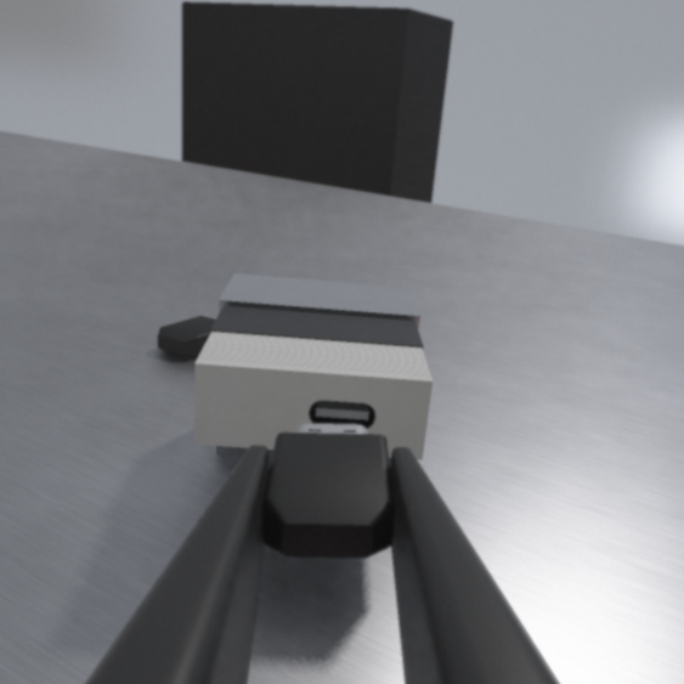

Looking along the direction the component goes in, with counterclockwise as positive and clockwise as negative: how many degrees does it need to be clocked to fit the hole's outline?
-3.4°
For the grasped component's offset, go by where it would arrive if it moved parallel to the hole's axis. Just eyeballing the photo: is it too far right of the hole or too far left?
It's too far left.
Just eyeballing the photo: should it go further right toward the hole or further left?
It should go further right.
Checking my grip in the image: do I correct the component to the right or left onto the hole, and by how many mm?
Right, 2.5 mm
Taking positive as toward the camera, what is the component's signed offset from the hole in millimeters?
+6.7 mm
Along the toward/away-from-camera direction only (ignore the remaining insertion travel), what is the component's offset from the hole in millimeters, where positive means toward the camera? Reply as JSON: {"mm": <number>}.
{"mm": 6.7}
